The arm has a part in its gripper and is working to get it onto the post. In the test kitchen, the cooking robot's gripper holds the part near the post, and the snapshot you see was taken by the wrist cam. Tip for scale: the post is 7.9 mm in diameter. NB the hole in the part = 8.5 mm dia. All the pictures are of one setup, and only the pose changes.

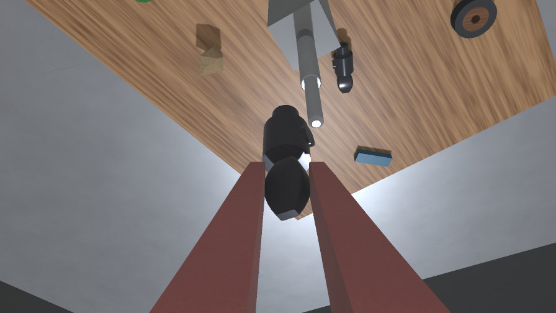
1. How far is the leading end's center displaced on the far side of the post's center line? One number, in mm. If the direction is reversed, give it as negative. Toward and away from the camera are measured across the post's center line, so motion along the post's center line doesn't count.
-7.6
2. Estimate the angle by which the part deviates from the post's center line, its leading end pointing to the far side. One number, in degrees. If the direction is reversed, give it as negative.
-3
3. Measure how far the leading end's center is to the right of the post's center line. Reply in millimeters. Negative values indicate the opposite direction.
-14.6
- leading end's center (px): [285, 115]
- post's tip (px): [316, 124]

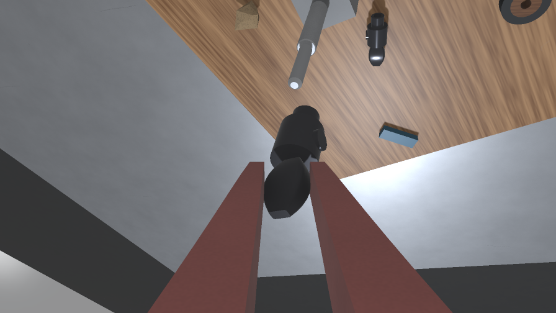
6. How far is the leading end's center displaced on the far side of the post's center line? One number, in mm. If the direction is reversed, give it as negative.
-4.3
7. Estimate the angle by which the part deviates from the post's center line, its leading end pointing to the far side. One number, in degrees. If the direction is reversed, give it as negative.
2
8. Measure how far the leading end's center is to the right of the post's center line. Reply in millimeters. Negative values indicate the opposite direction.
10.1
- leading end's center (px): [306, 115]
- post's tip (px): [294, 85]

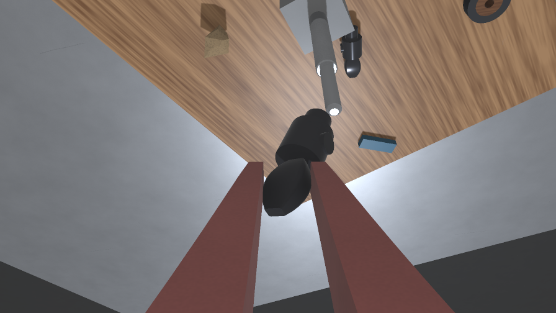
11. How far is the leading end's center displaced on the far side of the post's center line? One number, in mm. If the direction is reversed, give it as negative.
0.4
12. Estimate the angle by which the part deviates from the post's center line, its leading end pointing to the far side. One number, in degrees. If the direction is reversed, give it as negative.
5
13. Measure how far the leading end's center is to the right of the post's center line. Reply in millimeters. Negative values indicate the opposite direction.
-8.0
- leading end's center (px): [318, 119]
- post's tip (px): [334, 112]

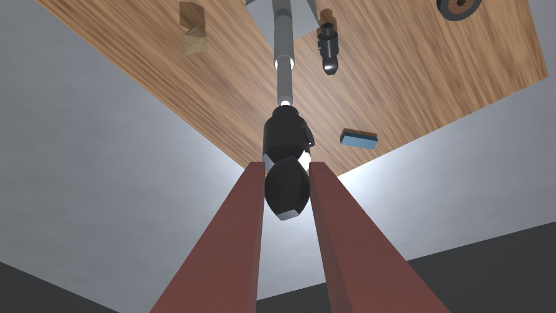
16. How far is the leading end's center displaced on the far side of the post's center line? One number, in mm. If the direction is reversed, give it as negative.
0.0
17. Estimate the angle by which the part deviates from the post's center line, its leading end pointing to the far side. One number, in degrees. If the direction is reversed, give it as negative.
0
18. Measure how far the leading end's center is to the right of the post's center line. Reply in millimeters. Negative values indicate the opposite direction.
0.0
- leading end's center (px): [285, 115]
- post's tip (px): [285, 104]

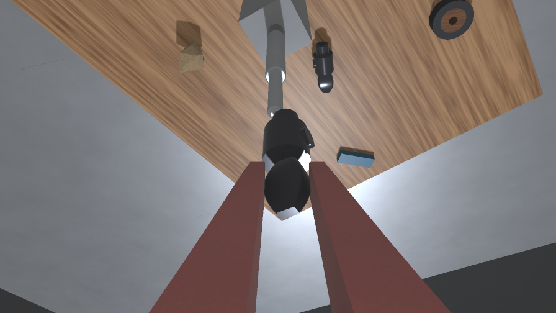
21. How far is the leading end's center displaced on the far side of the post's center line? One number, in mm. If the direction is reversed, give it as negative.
0.1
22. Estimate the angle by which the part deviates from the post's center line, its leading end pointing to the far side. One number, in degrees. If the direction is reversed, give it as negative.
0
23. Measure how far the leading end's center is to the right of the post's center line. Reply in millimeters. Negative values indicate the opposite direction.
5.0
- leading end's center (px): [285, 119]
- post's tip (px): [275, 114]

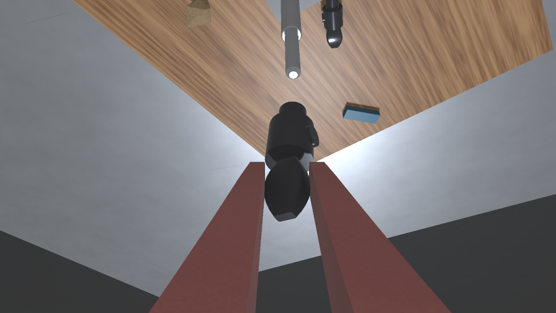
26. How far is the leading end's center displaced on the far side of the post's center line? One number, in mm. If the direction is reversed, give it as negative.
4.2
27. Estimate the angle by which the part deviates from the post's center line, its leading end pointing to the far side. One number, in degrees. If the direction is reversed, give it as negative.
1
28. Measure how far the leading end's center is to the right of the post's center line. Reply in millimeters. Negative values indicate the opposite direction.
-1.1
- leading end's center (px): [292, 111]
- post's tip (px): [293, 75]

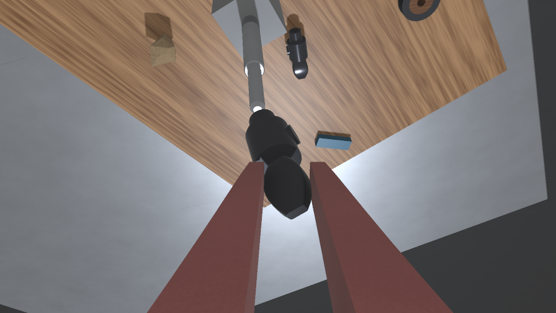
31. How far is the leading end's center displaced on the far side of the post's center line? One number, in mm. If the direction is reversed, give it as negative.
0.0
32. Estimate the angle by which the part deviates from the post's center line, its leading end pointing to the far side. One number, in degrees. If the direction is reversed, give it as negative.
1
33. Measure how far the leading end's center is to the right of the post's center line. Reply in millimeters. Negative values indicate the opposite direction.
1.7
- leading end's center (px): [262, 120]
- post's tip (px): [257, 109]

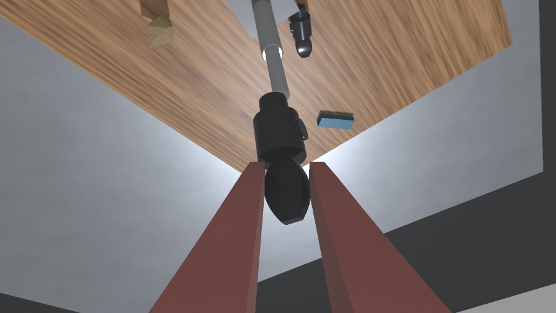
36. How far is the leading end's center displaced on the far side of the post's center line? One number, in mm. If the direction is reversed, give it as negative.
-2.3
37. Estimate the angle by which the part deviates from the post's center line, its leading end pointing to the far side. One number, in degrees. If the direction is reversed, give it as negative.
-12
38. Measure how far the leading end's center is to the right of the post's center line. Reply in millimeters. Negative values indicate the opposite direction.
-4.5
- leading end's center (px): [272, 100]
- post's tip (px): [282, 98]
